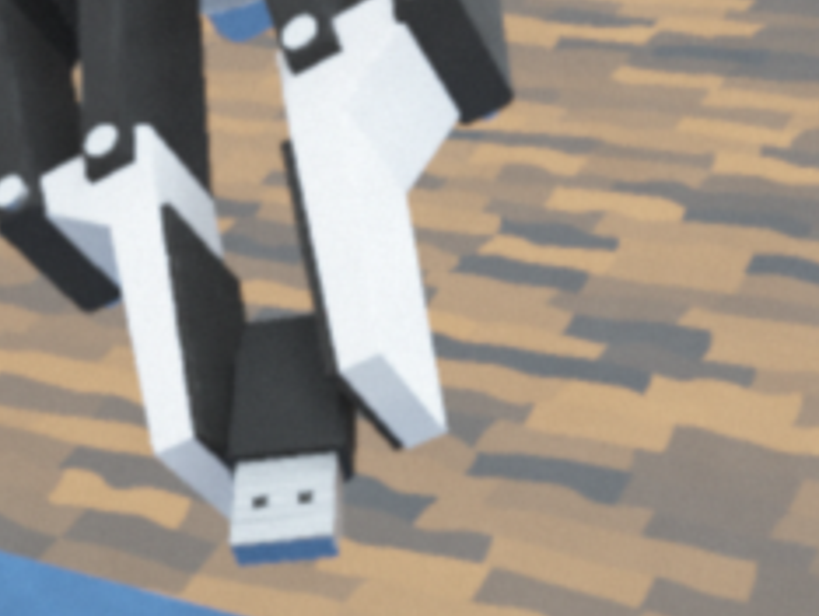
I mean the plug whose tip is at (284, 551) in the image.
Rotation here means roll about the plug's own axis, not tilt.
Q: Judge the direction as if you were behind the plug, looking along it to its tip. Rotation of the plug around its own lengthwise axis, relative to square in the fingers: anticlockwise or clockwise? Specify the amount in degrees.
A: Anticlockwise, 16°
